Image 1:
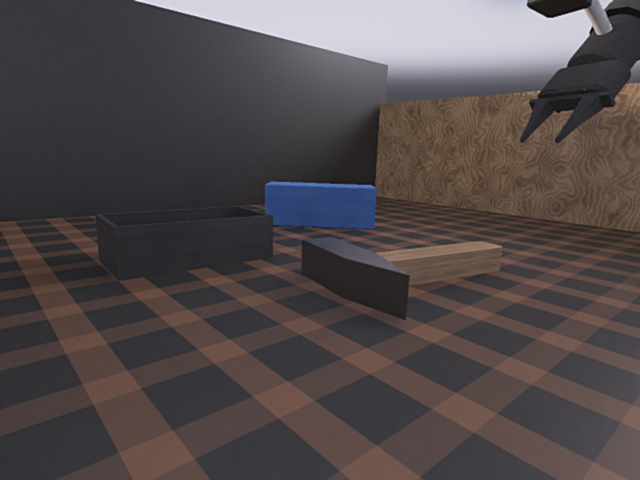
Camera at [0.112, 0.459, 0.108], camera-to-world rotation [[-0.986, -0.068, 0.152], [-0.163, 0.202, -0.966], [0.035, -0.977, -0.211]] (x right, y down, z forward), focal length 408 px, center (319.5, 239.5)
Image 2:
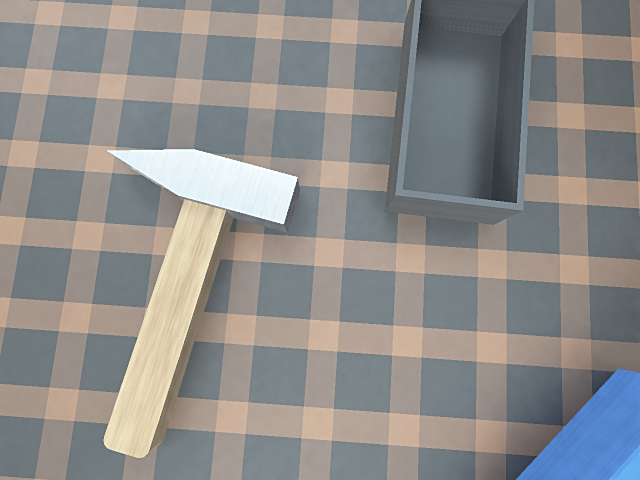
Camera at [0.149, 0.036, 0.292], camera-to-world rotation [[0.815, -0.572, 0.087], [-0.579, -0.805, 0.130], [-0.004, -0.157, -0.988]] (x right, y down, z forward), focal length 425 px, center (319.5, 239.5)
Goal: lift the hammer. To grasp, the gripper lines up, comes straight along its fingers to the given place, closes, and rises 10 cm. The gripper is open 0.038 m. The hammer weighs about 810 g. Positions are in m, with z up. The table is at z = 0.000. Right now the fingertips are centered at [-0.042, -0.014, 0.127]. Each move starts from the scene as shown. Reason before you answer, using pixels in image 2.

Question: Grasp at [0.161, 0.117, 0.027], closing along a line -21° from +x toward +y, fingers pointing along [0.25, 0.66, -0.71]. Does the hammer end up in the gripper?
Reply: Open fingertips: [235, 199] and [292, 184]
Their height above the table: 0.027 m
Way in: a finger hits the hammer at [233, 208].
Answer: No

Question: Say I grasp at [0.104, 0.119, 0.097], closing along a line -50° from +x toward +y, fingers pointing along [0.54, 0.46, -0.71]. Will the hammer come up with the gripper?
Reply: Open fingertips: [101, 207] and [179, 226]
Their height above the table: 0.097 m
Way in: clear.
Between the pads: nothing. They close 0.102 m to the side of it.
Answer: No.
